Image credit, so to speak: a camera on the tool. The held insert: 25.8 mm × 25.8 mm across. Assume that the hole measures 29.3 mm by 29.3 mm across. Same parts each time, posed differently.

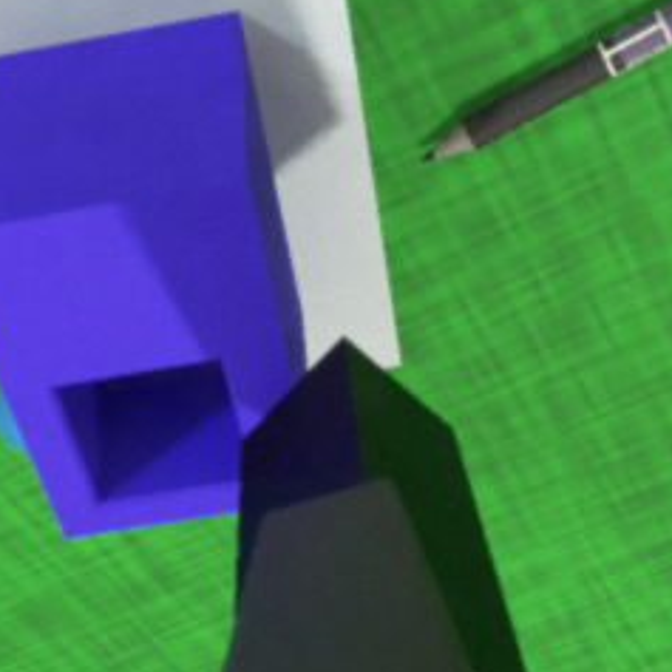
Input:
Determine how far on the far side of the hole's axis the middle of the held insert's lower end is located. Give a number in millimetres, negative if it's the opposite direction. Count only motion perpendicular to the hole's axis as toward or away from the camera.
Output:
-6.7
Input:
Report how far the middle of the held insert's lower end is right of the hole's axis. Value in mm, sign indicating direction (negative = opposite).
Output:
33.1
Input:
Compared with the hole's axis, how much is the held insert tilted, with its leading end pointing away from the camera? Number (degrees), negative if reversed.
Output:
18.4
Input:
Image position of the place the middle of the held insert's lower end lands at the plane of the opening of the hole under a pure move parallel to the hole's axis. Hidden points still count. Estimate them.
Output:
(343, 401)

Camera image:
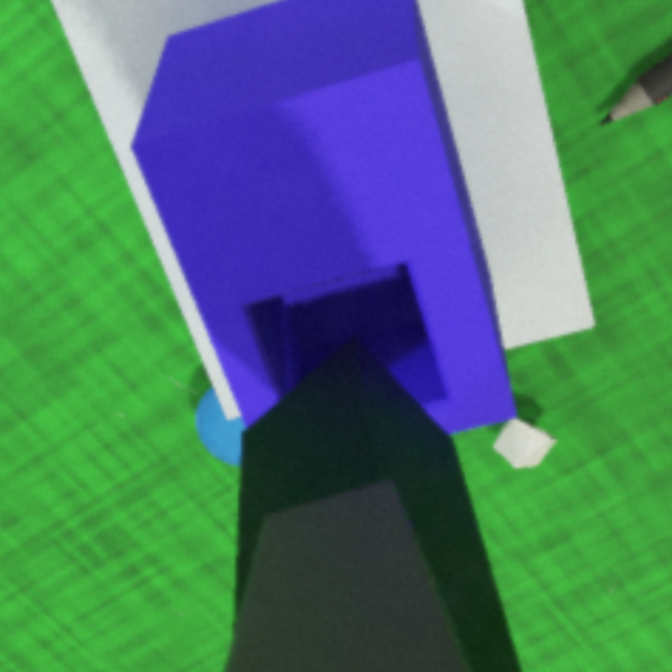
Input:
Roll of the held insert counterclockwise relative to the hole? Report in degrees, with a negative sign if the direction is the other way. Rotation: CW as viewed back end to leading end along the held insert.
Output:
24.5
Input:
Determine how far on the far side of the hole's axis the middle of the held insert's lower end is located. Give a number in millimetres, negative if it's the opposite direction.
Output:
3.9
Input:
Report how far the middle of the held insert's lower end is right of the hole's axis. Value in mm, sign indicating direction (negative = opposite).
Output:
-0.3
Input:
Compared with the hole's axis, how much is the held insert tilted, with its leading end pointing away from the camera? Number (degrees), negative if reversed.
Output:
9.8
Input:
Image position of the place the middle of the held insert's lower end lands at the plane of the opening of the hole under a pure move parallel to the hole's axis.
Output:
(347, 373)
